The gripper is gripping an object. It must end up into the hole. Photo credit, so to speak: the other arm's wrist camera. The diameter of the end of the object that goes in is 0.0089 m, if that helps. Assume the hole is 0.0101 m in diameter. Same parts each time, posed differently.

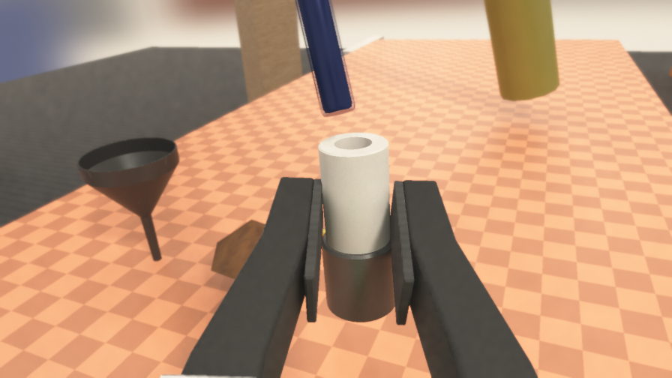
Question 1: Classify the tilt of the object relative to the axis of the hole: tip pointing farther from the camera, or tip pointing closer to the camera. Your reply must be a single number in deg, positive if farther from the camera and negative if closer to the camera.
-22
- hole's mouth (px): (353, 143)
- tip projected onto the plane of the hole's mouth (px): (341, 146)
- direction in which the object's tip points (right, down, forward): [0.23, 0.97, 0.03]

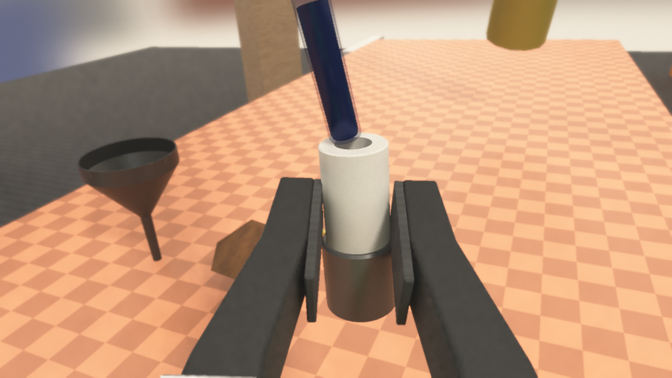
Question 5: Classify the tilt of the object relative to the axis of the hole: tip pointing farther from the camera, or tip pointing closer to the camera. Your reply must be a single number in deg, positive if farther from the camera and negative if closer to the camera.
7
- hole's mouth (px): (353, 143)
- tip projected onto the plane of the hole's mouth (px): (346, 140)
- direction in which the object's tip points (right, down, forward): [0.24, 0.83, 0.51]

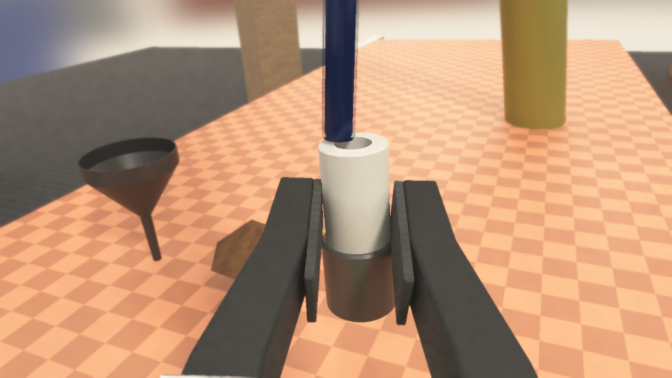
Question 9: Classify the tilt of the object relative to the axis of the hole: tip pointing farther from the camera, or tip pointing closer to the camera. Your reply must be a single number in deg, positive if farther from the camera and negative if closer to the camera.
-5
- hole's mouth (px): (353, 143)
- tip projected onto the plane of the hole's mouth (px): (338, 140)
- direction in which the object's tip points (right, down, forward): [-0.02, 0.94, 0.34]

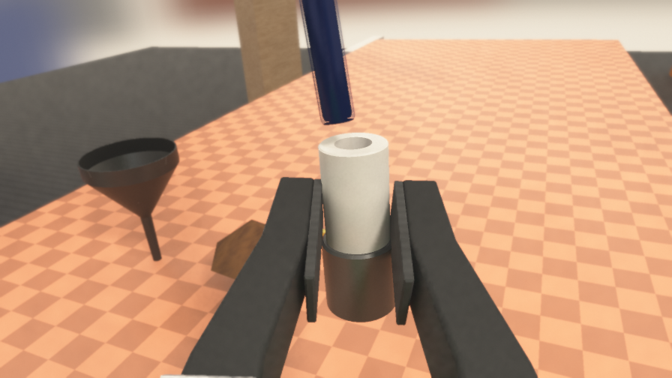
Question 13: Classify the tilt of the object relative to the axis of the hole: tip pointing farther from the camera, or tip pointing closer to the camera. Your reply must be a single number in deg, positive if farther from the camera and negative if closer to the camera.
-8
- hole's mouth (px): (353, 143)
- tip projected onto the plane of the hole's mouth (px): (340, 146)
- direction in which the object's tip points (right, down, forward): [0.17, 0.95, 0.27]

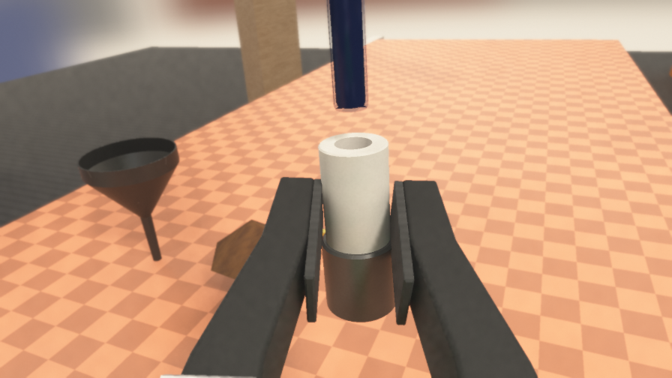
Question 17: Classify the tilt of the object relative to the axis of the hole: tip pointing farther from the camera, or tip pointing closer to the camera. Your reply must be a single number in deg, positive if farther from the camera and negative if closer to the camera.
0
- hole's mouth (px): (353, 143)
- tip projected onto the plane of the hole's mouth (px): (353, 143)
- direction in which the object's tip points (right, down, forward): [0.07, 0.91, 0.41]

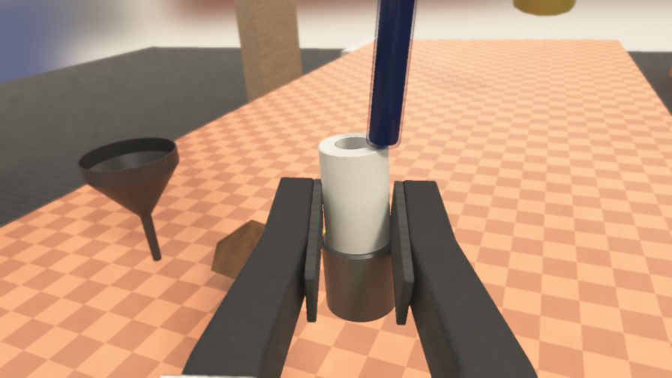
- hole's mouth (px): (353, 143)
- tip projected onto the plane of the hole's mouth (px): (382, 146)
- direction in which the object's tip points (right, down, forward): [-0.06, 0.91, 0.41]

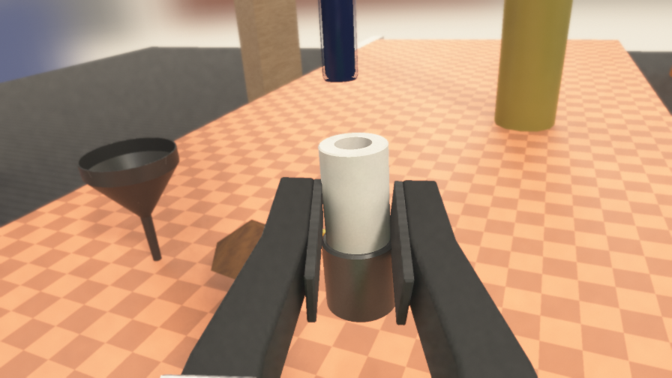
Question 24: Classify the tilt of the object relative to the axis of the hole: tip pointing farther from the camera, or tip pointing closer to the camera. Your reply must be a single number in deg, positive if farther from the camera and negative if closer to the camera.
-1
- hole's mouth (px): (353, 143)
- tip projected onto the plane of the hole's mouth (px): (344, 143)
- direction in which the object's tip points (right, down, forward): [0.05, 0.92, 0.39]

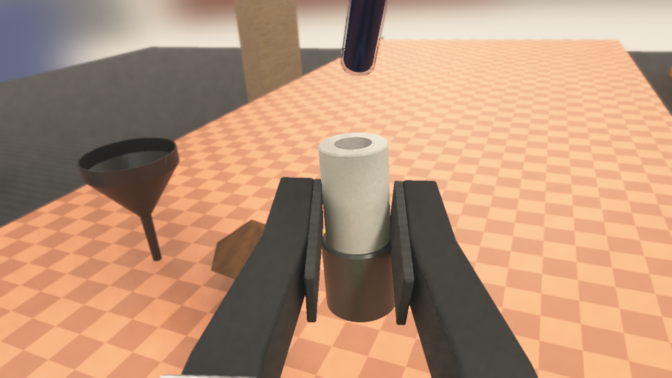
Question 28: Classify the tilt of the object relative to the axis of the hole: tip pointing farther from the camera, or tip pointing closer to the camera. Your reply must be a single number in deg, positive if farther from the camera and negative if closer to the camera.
29
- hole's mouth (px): (353, 143)
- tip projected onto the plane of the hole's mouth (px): (360, 137)
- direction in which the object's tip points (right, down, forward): [-0.10, 0.60, 0.80]
